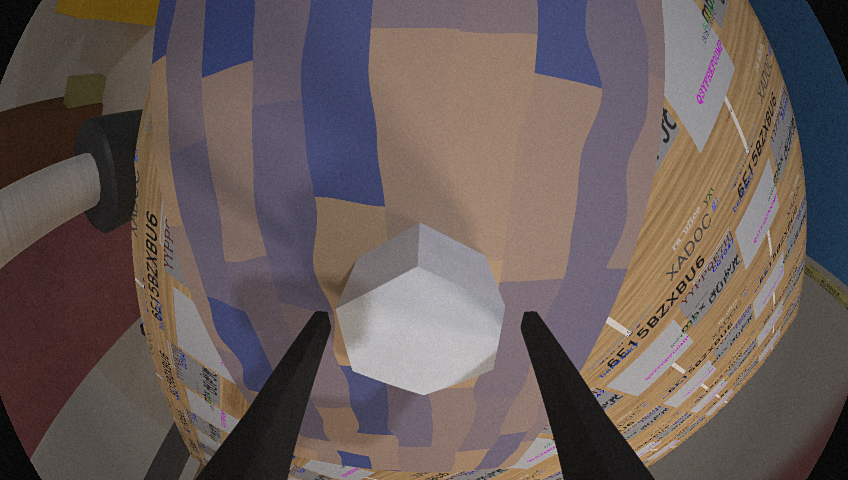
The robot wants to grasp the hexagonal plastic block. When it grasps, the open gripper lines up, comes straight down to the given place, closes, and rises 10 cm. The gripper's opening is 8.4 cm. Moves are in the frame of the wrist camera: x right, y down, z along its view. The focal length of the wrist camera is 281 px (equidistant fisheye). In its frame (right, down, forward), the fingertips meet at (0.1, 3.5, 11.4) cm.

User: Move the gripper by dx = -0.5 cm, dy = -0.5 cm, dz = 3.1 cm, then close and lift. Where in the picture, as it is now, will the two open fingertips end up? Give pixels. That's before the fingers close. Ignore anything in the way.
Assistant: (338, 294) and (494, 295)

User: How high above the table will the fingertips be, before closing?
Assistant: 0.3 cm

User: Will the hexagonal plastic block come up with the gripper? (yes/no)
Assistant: yes

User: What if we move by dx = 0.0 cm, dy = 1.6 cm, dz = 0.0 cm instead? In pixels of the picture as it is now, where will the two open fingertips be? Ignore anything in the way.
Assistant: (332, 352) and (519, 352)
